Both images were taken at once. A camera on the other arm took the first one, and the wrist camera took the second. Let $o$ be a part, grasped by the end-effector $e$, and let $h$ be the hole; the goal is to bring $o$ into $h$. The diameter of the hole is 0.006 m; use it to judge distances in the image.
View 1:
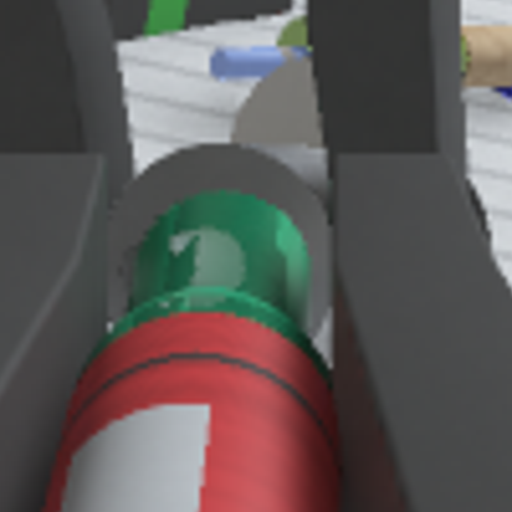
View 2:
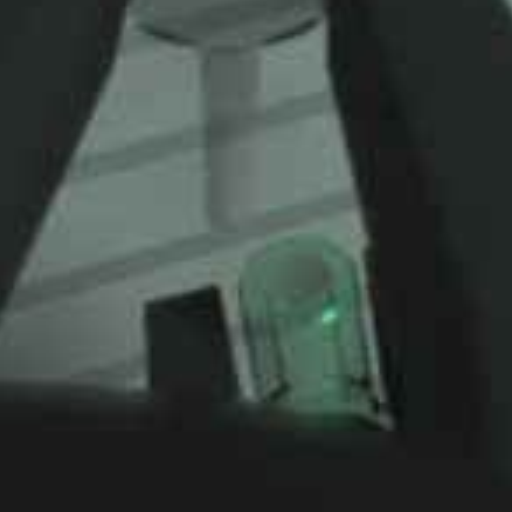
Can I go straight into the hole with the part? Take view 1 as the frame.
Not yet. Swing the part's back end 12° left and 16° towards the camera, pivoting on its tip. Move the part 4.5 mm right and 3.2 mm towards the camera. Then push it straight in.
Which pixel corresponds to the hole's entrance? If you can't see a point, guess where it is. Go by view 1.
(223, 272)
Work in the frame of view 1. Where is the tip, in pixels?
(152, 273)
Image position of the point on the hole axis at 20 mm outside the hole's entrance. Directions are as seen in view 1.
(235, 173)
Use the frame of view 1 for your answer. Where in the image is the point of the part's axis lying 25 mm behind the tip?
(232, 263)
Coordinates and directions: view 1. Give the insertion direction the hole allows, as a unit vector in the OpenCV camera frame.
[0.00, 0.16, -0.99]
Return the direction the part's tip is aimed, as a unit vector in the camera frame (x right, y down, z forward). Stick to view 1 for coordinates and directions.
[-0.17, -0.15, -0.97]
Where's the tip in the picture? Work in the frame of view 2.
(229, 218)
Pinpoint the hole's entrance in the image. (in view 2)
(296, 278)
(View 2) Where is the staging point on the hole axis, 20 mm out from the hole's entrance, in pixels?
(270, 115)
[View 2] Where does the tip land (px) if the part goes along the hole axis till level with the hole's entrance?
(239, 271)
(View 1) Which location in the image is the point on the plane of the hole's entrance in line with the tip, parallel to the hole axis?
(145, 309)
